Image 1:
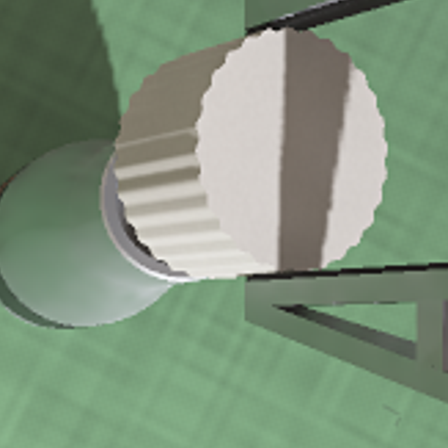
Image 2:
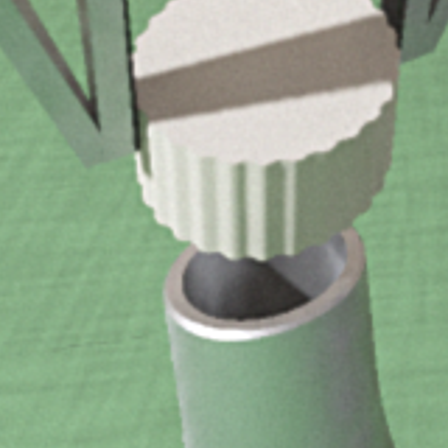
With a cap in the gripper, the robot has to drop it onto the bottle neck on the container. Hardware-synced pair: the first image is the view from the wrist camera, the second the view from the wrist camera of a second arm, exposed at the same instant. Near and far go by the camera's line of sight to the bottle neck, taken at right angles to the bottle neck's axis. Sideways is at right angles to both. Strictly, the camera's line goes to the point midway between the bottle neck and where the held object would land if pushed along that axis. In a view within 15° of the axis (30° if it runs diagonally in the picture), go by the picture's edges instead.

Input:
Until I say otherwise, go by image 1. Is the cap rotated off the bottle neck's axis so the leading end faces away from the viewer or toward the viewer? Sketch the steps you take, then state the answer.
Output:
If it were straight, the cap would be seen about 21° from end-on
It's seen about 41° from end-on
Its tail end leans 41 - 21 = 20° away from the viewer, so its leading end points toward the viewer
Final answer: toward

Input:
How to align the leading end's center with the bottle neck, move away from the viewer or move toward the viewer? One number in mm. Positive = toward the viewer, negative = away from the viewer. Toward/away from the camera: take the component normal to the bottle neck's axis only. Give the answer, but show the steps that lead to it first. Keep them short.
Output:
Image 1: leading end at [207, 166], bottle neck at [184, 197]
Image 2: leading end at [268, 149], bottle neck at [265, 264]
Let g be the gap along the axis, d the offset away from image 1's camera, and s the offset downward in image 1
s ≈ -2.7 mm
In image 1 it looks 3.9 mm out along the axis: 0.34 g + 0.94 d + 0.02 s = 3.9
In image 2 it looks 11.9 mm out along the axis: 0.82 g - 0.46 d - 0.34 s = 11.9
Solving: g = 13.1 mm, d = -0.5 mm
Final answer: -0.5

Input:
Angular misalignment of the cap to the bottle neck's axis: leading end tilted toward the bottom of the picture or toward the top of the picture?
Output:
up

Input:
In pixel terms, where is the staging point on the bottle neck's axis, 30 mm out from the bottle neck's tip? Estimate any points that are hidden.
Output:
[273, 163]

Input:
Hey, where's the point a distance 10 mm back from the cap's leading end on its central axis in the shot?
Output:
[265, 155]

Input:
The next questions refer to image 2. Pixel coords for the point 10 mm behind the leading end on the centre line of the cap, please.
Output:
[268, 87]

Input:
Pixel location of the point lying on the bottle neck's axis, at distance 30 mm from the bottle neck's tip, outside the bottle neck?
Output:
[235, 21]

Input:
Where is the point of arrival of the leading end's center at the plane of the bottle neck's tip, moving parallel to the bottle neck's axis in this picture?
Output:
[280, 249]

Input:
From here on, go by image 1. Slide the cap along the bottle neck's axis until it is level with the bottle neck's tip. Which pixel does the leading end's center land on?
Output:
[173, 180]

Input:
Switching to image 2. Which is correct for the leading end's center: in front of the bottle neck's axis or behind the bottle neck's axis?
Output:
behind

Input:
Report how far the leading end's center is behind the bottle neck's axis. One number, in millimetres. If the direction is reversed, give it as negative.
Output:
2.0
